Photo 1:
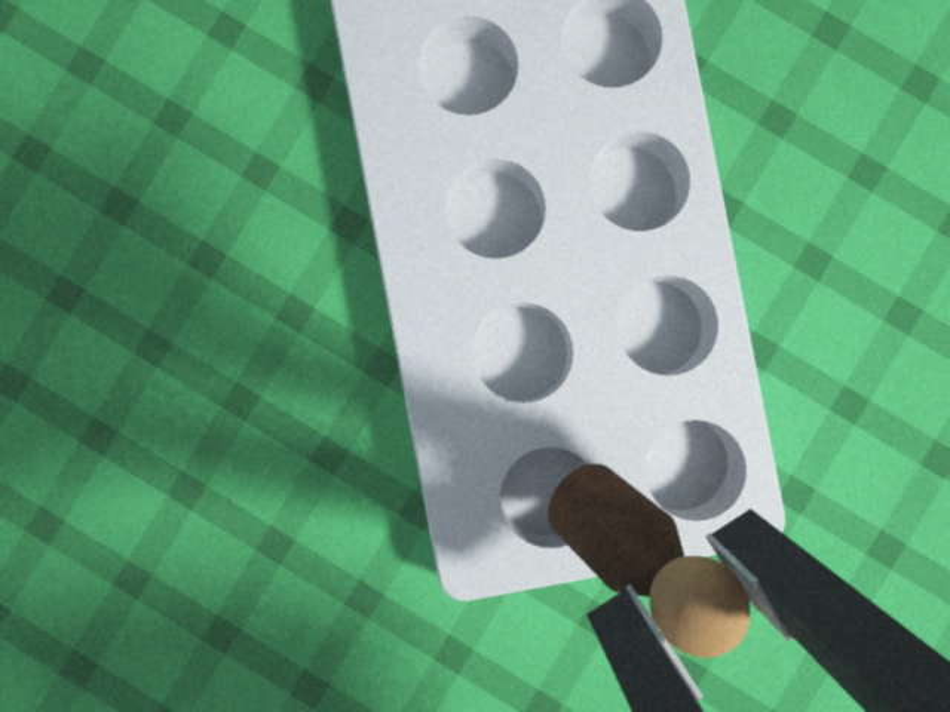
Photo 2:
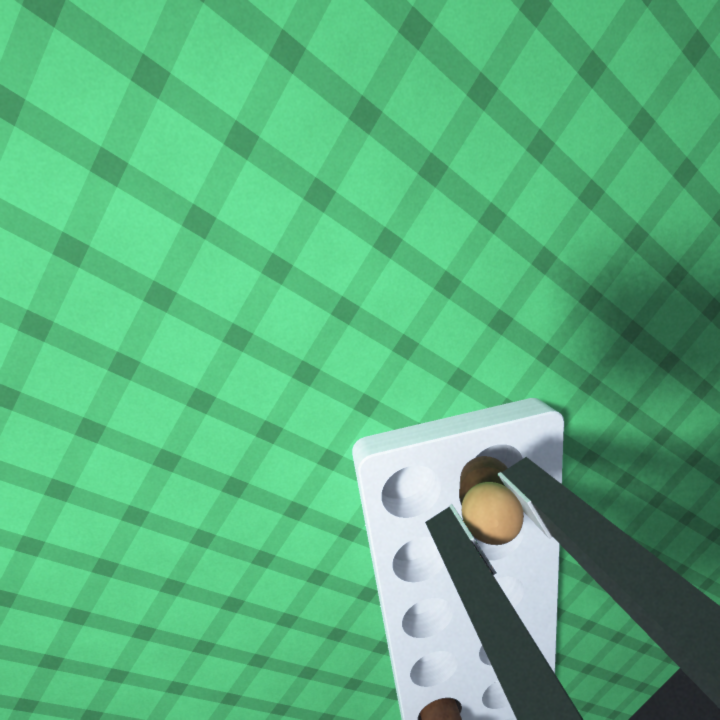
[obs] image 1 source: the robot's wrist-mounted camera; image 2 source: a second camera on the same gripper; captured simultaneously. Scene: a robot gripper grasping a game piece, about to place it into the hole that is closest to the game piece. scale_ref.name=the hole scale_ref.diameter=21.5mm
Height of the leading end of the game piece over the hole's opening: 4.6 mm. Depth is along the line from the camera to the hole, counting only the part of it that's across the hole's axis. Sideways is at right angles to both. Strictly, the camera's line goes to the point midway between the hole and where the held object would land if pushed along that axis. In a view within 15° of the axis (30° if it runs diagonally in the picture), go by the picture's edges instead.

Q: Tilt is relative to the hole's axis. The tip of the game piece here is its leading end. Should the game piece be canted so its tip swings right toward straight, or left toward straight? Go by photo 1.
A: Right
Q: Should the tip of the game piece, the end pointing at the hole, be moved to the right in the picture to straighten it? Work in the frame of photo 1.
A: Yes
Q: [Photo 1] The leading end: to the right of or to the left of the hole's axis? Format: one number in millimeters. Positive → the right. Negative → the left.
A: 6
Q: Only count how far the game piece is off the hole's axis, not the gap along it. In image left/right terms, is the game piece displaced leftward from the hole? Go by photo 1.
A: No
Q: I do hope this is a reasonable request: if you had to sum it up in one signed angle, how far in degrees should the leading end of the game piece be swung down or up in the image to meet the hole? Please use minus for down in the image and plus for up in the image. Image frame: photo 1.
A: -20°
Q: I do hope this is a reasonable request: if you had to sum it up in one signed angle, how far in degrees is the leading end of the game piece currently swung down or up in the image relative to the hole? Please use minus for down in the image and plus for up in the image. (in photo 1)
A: +20°
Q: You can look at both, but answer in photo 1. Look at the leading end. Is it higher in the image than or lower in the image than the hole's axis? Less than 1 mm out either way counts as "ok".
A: ok
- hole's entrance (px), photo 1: [550, 497]
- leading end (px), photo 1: [582, 500]
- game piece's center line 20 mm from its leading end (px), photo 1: [646, 557]
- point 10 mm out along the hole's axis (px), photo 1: [556, 508]
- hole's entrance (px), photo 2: [495, 470]
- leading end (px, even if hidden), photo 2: [485, 481]
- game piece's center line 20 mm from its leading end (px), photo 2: [489, 498]
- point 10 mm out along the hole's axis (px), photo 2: [510, 488]
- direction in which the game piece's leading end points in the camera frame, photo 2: [0.27, 0.04, 0.96]
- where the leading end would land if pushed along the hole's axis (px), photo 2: [479, 473]
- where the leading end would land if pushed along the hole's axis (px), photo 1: [579, 495]
